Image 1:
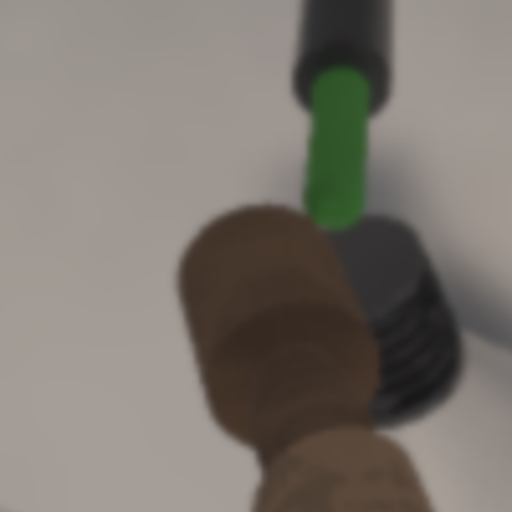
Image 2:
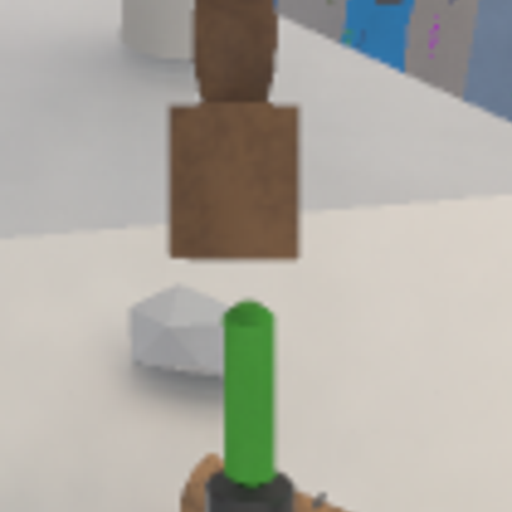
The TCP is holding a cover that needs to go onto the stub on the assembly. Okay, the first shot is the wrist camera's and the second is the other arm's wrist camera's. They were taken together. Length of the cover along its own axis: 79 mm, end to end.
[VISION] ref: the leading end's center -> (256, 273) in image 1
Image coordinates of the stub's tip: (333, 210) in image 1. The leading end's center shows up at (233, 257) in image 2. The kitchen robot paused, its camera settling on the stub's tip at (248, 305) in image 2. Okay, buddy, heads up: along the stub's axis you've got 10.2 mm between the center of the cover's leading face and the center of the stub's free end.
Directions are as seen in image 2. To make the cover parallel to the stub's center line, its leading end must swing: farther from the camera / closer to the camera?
farther
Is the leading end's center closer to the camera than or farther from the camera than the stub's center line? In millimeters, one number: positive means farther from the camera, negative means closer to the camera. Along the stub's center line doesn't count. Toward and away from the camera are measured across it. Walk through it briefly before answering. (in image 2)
Image 2: leading end at (233, 257), stub at (248, 305)
Image 1: leading end at (256, 273), stub at (333, 210)
Let g be the gap along the axis, d the offset away from image 2's camera, and s the offset to the right in image 2
s ≈ -2.1 mm
In image 2 it looks 6.6 mm out along the axis: 0.93 g + 0.36 d = 6.6
In image 1 it looks -8.2 mm across the axis (right is positive): 0.87 d + 0.5 s = -8.2
Solving: g = 10.3 mm, d = -8.2 mm
=> -8.2
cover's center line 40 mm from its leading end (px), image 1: (332, 489)
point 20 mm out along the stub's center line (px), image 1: (325, 316)
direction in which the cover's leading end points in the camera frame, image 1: [-0.26, -0.38, 0.89]
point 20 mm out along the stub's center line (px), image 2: (247, 175)
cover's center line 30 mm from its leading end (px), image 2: (234, 45)
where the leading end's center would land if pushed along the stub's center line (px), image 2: (234, 325)
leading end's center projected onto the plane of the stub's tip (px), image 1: (263, 221)
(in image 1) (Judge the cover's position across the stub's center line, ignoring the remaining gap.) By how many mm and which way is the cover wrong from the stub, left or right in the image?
8.1 mm left
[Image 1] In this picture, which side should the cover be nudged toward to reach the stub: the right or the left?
It should be nudged toward the right.
